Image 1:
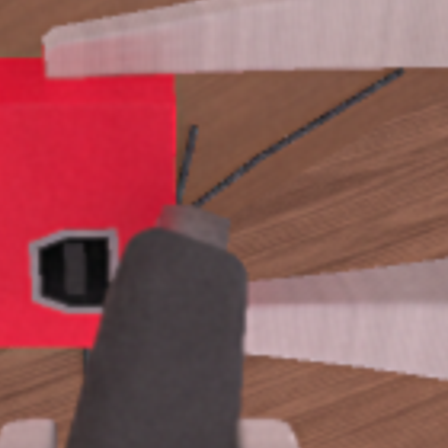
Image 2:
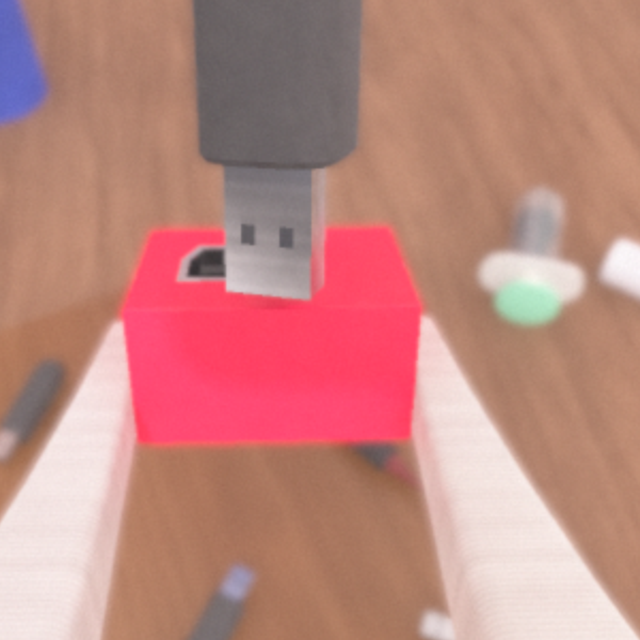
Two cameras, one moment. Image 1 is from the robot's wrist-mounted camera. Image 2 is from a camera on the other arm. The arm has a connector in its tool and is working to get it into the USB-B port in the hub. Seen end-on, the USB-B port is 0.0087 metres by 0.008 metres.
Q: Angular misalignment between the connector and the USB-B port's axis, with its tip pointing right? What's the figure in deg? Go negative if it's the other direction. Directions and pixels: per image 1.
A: 5.9

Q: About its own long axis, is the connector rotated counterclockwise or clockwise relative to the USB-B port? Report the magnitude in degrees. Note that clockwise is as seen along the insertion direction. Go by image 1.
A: 19.7° clockwise

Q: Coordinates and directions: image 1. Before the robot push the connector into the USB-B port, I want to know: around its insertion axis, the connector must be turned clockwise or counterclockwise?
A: Counterclockwise

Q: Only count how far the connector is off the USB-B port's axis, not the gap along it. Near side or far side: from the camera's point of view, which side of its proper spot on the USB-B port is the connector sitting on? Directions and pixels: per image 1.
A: Near side

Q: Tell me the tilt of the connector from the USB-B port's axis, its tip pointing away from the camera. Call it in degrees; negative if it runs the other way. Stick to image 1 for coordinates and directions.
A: 0.2
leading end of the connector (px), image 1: (185, 238)
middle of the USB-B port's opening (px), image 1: (74, 272)
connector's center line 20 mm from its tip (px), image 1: (170, 329)
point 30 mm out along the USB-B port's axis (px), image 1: (59, 423)
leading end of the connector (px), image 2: (280, 285)
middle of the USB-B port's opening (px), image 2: (229, 262)
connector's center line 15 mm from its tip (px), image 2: (280, 120)
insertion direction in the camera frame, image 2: [0.01, 0.88, 0.48]
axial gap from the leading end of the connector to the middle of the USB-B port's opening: 0.3 cm
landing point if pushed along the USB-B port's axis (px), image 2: (281, 312)
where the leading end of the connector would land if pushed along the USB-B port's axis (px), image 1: (184, 227)

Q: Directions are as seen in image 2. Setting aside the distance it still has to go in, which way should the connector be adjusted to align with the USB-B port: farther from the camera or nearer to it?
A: Farther

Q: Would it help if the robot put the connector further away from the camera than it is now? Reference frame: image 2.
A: Yes
